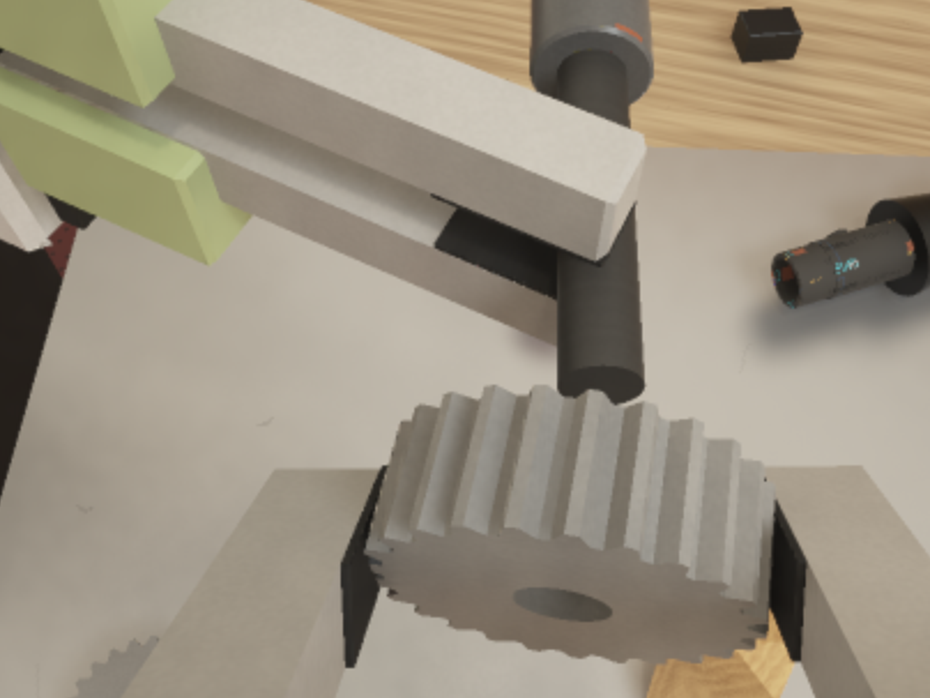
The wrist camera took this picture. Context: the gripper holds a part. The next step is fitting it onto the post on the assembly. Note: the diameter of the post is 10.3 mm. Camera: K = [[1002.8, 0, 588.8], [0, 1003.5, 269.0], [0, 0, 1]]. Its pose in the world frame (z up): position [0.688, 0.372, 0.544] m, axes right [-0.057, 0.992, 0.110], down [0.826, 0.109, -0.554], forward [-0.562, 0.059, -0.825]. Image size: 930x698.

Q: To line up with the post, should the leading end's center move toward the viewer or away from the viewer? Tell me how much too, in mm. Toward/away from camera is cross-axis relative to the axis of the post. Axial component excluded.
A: toward, 1.8 mm
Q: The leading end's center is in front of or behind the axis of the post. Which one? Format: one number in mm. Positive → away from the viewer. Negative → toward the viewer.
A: 1.8
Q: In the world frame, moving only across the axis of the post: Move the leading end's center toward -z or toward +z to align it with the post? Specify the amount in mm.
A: +z, 2.1 mm
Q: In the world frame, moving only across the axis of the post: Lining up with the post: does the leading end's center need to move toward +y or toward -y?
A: +y
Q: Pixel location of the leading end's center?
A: [583, 477]
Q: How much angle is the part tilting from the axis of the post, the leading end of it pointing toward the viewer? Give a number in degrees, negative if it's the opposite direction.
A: -1
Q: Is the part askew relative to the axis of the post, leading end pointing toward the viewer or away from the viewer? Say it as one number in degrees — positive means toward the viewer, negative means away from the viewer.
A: -1
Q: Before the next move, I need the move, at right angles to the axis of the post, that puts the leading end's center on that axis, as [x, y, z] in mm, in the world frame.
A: [-0.2, 2.0, 2.1]
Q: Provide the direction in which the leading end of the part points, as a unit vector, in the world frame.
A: [-1.00, 0.10, 0.00]
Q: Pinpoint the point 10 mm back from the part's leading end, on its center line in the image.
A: [568, 564]
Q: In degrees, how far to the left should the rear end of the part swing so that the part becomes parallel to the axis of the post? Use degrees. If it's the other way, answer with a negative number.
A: -10
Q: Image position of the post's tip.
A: [601, 387]
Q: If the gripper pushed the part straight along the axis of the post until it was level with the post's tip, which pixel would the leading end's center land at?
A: [581, 394]
